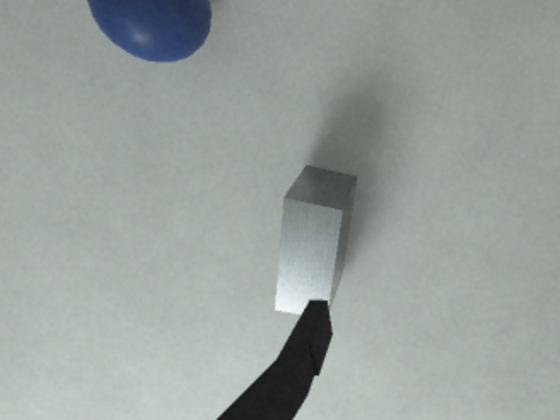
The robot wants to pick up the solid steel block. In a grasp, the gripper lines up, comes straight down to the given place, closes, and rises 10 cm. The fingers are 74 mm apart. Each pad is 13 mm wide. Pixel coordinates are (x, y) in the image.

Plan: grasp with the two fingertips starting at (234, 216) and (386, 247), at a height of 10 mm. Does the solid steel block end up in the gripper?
Yes
